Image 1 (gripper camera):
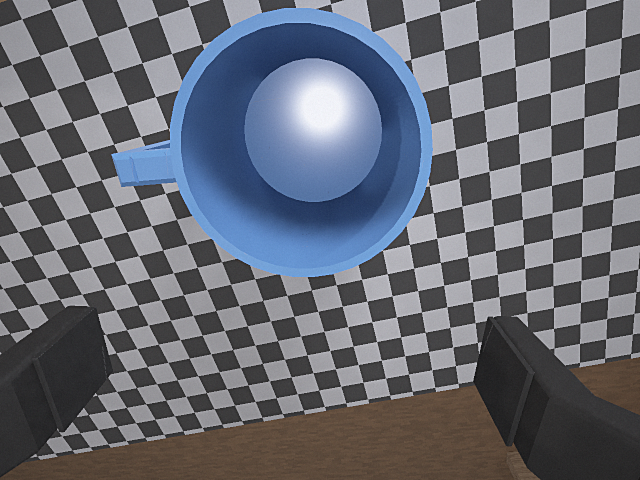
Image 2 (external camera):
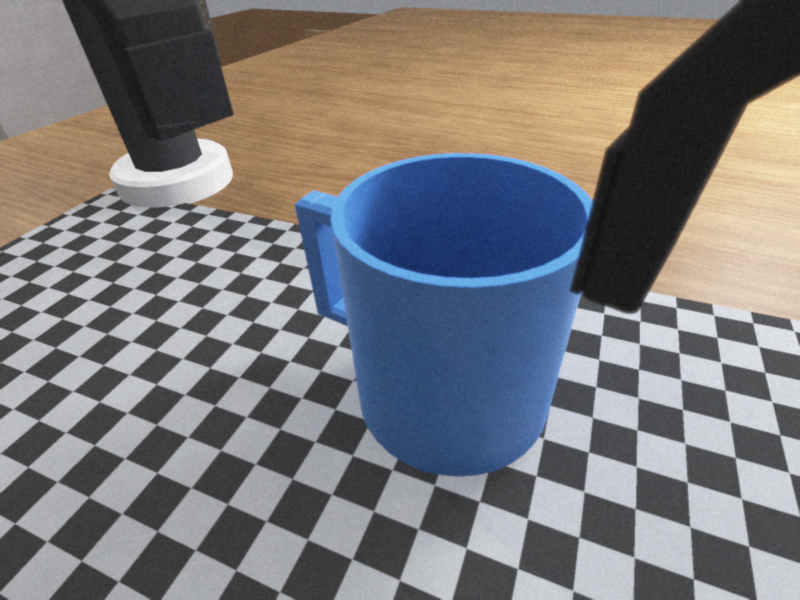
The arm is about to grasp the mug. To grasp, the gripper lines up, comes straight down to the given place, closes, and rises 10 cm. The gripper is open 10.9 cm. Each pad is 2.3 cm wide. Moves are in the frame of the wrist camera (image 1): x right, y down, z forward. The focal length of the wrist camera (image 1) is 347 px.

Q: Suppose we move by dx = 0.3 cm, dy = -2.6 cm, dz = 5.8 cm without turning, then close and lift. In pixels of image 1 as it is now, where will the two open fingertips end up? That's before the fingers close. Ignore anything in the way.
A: (189, 247) and (426, 252)

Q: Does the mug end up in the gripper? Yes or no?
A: No

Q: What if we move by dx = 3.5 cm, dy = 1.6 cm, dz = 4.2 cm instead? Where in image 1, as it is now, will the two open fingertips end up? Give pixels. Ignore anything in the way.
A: (251, 349) and (516, 357)

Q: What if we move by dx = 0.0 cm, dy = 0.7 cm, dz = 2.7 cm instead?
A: (150, 338) and (445, 346)
